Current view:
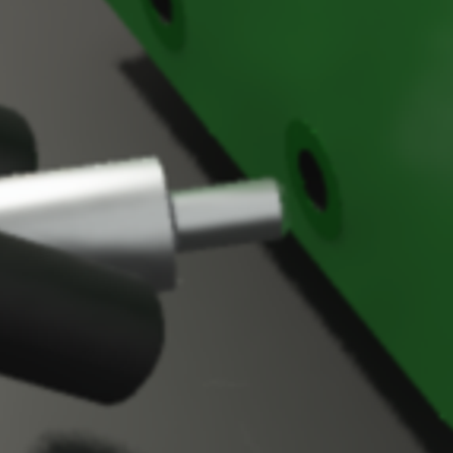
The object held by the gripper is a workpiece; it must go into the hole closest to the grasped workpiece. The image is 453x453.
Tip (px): [285, 207]
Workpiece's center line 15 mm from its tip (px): [119, 230]
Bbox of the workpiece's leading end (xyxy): [281, 186, 289, 228]
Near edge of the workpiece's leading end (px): [288, 205]
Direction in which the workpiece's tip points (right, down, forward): [0.97, -0.14, 0.20]
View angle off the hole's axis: 70°
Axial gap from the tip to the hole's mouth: 0.68 cm
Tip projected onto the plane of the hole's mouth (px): [353, 185]
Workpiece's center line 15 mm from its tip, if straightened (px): [133, 256]
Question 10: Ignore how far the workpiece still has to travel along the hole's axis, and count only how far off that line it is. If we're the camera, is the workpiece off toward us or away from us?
toward us
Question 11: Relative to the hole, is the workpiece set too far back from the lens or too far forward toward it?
Too far forward toward the lens, 9.5 mm.
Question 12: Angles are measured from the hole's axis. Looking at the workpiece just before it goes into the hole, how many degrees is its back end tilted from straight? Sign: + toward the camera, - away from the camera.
-12°
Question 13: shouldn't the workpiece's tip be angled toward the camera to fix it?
no
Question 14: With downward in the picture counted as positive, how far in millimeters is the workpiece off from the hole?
+1.6 mm
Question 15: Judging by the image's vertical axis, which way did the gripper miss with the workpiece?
Down
